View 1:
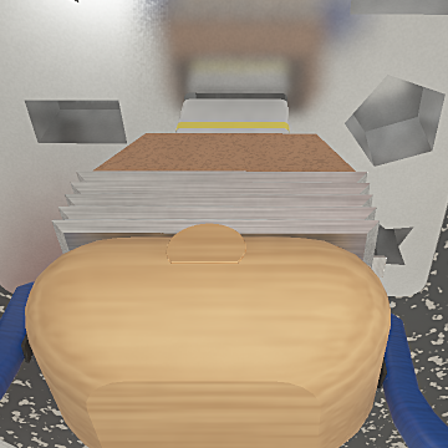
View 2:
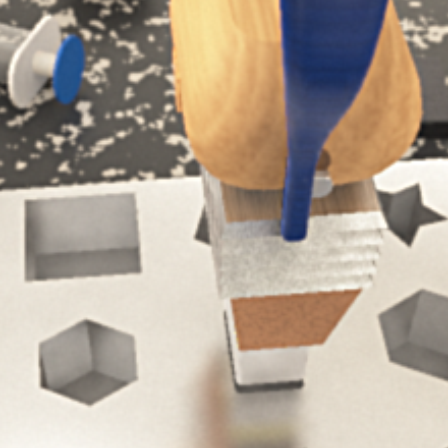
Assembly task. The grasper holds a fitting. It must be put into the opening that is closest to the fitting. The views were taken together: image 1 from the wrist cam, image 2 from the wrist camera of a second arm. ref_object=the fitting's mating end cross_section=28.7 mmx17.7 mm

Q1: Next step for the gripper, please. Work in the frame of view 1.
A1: It's lined up and straight, so push it straight in.
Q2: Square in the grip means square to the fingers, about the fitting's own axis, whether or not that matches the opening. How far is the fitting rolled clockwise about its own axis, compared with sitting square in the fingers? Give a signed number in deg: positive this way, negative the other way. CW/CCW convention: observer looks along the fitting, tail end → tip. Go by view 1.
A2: -7
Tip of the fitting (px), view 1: (236, 126)
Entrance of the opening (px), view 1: (237, 123)
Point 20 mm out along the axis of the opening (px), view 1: (233, 158)
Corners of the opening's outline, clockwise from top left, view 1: (183, 92), (287, 93), (286, 150), (190, 150)
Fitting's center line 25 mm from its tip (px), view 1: (232, 173)
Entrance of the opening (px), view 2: (262, 347)
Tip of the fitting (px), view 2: (263, 341)
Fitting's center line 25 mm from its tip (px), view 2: (269, 274)
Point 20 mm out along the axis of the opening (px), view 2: (267, 295)
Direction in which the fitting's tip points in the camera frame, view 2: [0.02, 0.53, 0.85]
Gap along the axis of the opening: 2.3 mm
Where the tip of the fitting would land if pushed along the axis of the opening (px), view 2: (262, 347)
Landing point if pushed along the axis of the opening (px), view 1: (237, 123)
